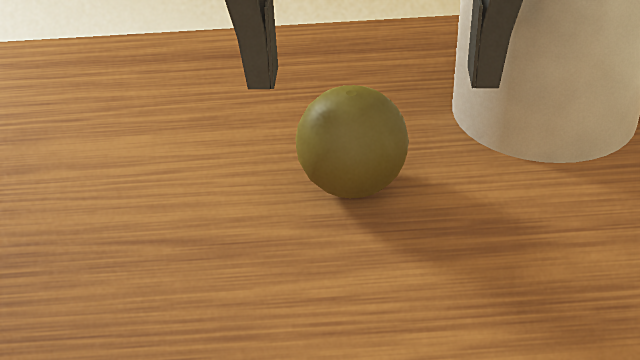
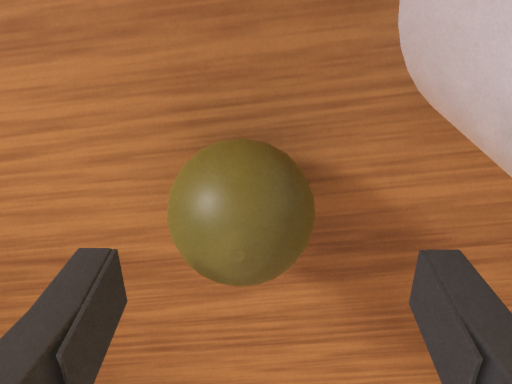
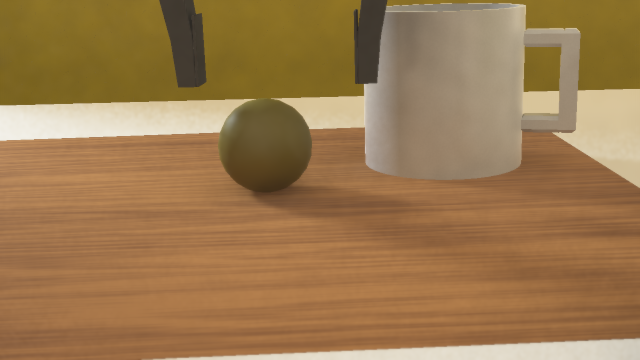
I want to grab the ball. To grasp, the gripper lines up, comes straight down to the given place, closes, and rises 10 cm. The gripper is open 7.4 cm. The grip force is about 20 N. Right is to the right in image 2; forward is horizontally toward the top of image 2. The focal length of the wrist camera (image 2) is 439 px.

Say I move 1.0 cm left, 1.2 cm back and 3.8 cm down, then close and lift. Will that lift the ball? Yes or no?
Yes

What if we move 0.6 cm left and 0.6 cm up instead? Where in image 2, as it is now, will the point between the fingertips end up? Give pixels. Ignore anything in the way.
[244, 290]

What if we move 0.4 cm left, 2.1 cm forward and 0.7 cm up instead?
[248, 218]

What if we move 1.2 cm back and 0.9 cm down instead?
[266, 288]

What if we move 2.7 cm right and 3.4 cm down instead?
[351, 210]
